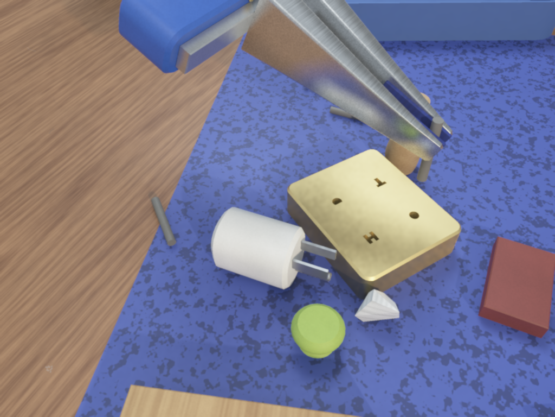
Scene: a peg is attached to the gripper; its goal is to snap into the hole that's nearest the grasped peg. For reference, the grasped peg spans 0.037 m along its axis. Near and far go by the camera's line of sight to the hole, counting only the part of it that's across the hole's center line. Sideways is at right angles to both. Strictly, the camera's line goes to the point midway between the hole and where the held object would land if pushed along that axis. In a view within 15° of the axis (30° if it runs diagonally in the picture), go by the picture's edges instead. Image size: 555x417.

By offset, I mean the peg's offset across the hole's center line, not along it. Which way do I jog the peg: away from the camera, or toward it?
toward

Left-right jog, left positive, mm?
-1.6 mm
